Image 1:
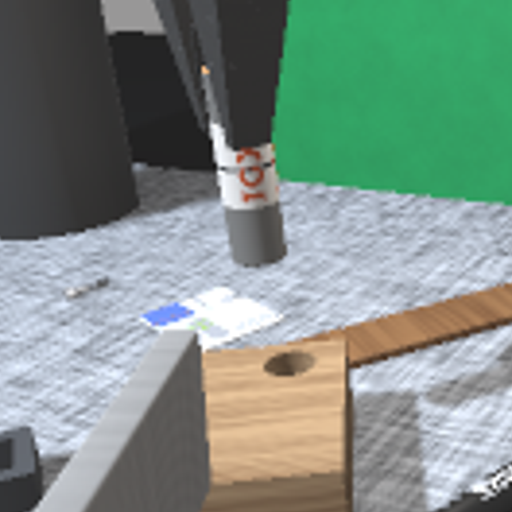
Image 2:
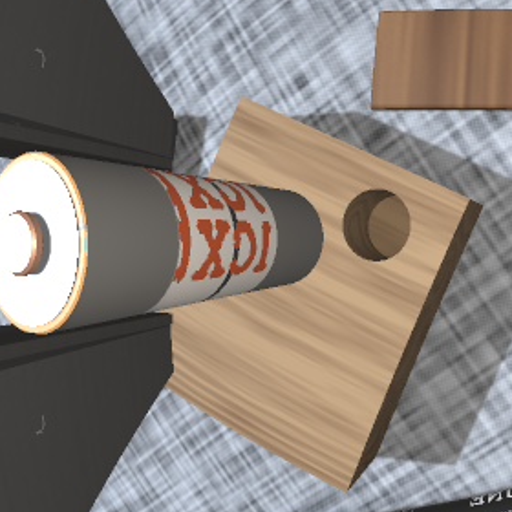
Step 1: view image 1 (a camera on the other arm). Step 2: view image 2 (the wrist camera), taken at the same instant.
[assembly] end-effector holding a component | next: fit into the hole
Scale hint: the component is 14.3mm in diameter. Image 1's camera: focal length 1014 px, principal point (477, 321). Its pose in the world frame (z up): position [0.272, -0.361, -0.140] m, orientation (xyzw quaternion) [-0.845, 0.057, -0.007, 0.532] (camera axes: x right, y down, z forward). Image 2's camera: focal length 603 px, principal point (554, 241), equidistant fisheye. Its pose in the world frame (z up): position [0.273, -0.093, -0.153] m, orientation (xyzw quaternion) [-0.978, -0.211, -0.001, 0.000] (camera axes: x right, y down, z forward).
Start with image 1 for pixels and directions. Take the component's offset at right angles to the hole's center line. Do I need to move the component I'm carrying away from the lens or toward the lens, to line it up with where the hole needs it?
I need to move it away from the lens.
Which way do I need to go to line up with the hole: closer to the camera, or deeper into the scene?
Deeper into the scene.
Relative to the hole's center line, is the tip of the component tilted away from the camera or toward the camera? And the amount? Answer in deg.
away, 1°
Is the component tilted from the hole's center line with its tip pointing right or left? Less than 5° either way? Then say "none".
none
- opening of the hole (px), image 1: (290, 363)
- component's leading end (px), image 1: (259, 257)
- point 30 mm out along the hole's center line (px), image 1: (275, 265)
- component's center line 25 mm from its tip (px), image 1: (246, 165)
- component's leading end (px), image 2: (281, 237)
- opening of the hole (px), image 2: (376, 225)
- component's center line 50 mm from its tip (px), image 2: (26, 243)
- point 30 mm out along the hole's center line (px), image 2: (320, 219)
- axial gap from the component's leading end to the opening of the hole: 34.3 mm
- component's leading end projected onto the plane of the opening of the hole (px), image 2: (353, 238)
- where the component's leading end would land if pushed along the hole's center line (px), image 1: (277, 372)
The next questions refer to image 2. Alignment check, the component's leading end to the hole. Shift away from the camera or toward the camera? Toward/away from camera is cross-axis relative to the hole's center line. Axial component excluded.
toward
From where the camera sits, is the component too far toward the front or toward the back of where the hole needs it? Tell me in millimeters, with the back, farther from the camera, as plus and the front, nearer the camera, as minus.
+4.7 mm
